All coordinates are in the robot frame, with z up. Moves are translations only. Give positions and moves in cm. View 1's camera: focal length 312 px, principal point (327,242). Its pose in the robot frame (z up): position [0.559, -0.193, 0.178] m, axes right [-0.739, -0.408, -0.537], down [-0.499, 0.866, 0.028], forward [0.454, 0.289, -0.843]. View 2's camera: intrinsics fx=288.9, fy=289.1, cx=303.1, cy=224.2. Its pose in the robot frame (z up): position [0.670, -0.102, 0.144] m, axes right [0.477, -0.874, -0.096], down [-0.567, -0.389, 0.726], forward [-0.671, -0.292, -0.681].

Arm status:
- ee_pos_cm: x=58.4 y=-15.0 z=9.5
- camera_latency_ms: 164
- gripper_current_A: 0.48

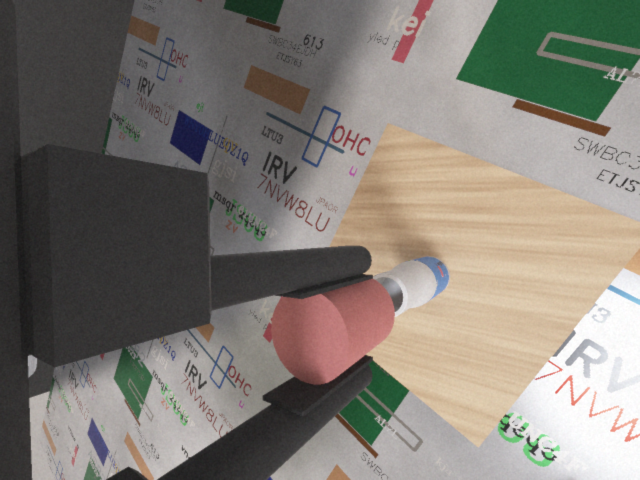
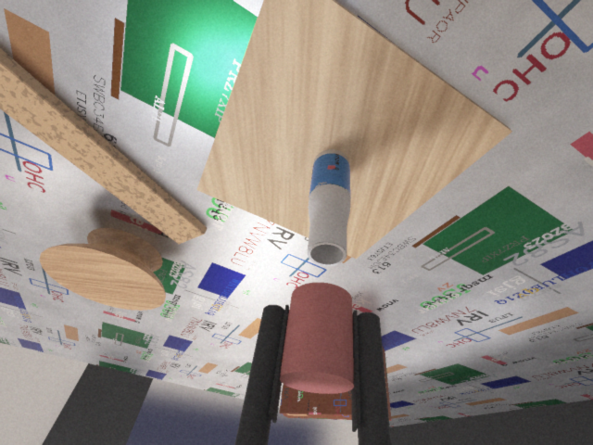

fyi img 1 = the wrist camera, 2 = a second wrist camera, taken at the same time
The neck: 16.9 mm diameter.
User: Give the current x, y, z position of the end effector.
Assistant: x=58.4 y=-15.0 z=9.5
